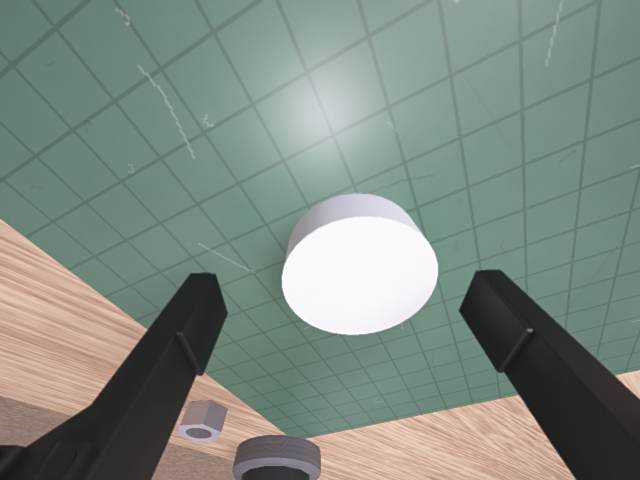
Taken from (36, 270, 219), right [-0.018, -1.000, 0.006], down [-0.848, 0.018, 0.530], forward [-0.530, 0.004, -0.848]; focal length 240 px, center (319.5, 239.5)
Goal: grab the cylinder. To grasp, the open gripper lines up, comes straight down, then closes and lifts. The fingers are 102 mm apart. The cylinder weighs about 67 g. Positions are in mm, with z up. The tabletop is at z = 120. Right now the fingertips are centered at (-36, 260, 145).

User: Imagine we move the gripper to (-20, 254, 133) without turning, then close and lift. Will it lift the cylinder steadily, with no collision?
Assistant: Yes

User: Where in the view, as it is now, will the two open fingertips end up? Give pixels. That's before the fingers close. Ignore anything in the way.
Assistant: (238, 244) and (477, 242)
